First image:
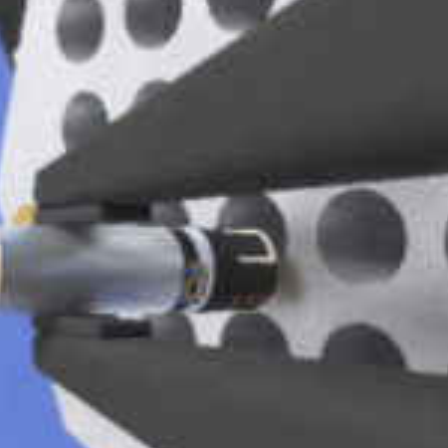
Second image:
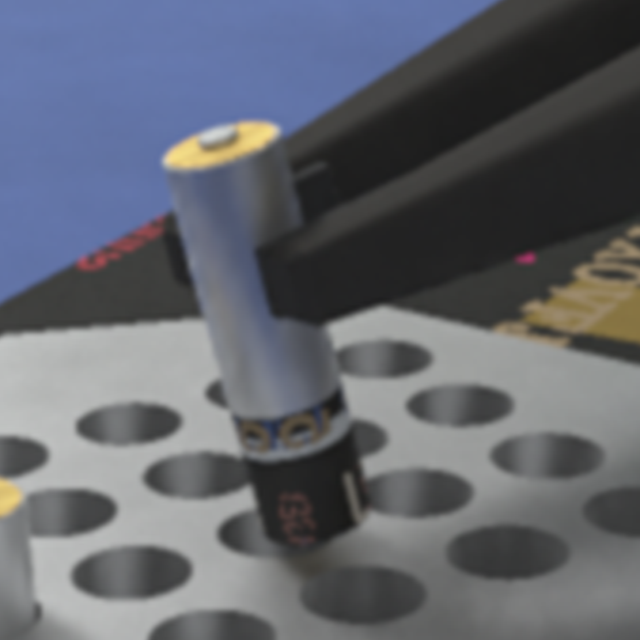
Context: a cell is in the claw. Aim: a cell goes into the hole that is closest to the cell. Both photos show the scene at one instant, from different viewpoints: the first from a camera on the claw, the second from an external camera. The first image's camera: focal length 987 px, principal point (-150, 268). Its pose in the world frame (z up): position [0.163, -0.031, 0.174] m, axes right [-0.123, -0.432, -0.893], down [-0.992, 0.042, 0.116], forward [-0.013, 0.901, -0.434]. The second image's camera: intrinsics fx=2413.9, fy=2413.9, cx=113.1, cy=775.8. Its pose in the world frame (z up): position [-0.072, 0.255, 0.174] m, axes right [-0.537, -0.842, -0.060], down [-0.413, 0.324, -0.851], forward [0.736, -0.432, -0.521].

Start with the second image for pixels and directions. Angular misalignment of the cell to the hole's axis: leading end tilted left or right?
right
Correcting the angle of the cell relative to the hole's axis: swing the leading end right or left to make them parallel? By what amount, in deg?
12.2 degrees left
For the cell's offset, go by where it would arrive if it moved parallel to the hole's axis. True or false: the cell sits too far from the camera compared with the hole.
False
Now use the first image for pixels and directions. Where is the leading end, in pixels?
(251, 270)
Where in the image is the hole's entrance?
(250, 234)
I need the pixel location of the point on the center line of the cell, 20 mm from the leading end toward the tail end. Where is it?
(147, 270)
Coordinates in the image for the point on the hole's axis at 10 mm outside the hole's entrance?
(207, 240)
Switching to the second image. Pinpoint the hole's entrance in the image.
(276, 531)
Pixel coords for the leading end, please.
(318, 520)
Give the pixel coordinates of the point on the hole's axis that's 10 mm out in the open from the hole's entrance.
(275, 460)
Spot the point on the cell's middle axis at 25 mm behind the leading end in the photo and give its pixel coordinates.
(271, 340)
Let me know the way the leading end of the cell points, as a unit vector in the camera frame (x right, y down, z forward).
[0.27, 0.83, 0.49]
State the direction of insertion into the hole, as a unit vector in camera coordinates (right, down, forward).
[0.06, 0.85, 0.52]
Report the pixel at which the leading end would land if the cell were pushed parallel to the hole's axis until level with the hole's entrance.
(318, 542)
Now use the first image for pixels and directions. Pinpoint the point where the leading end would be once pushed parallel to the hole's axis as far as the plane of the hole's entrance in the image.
(264, 268)
